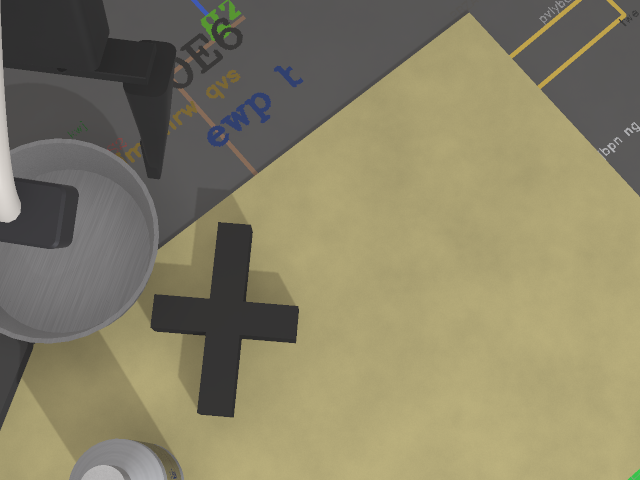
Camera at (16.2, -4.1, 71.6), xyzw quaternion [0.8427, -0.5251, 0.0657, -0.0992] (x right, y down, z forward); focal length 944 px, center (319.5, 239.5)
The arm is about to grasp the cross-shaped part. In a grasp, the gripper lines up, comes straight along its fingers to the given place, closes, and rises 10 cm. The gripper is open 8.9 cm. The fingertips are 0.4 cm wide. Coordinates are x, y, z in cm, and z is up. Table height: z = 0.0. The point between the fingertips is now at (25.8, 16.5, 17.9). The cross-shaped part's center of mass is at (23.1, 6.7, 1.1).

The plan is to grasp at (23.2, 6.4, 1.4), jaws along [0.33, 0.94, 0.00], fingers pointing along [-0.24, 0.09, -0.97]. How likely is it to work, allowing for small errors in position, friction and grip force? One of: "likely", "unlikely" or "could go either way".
likely
